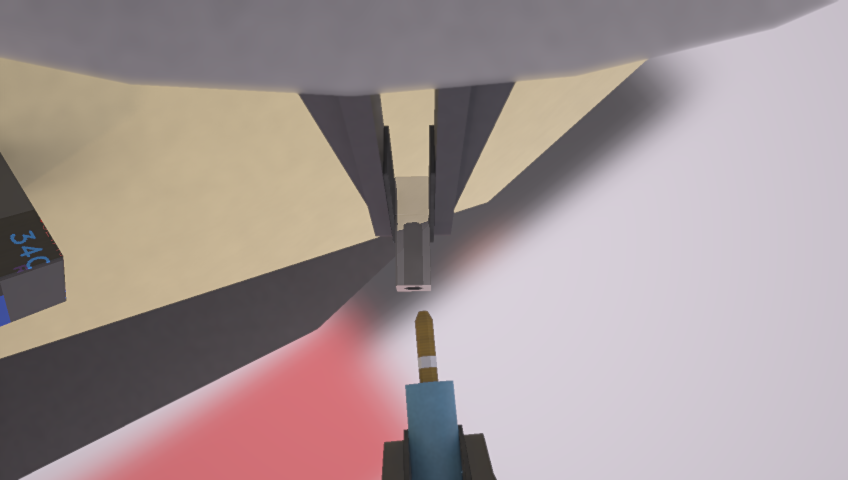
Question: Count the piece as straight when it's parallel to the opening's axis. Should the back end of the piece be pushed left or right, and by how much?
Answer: Left, 3.7°
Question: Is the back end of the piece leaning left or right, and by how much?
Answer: Right, 3.7°
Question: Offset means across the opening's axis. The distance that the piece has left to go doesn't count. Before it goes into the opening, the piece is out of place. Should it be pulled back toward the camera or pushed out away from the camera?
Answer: Pushed out
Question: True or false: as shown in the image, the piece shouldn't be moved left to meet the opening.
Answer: False
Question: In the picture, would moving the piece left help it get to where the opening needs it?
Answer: Yes
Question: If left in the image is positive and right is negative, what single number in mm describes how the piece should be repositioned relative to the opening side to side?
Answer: +2 mm
